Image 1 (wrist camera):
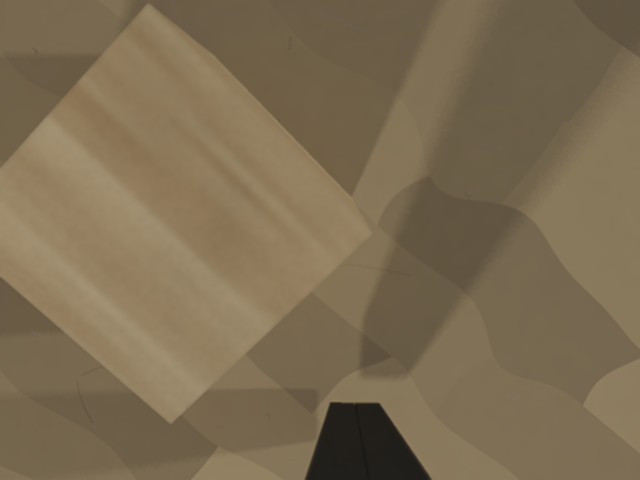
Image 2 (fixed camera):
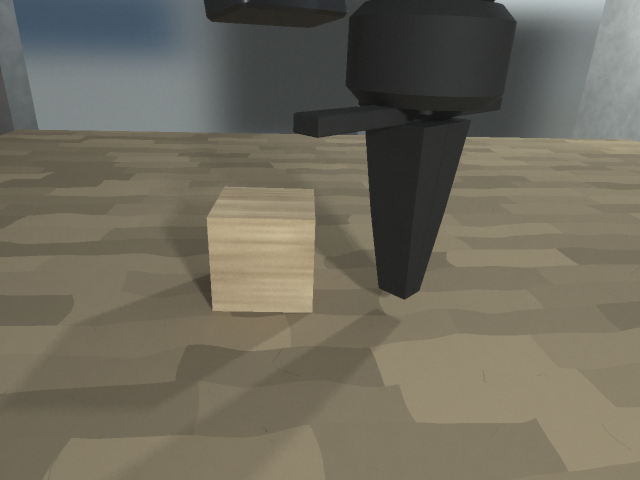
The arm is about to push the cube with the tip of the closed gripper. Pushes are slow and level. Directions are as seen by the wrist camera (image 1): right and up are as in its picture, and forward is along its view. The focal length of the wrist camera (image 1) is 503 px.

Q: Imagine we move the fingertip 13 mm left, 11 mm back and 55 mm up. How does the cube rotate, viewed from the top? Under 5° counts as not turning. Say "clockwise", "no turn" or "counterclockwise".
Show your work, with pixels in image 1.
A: The push goes from (353, 427) to (295, 181).
In image 1, it goes mostly up.
The center of mass is at (195, 209). Projected to the push's height, it's at (210, 200).
The push's line passes right of the center of mass.
Pushing up, right of the center of mass, turns it counterclockwise.
Answer: counterclockwise
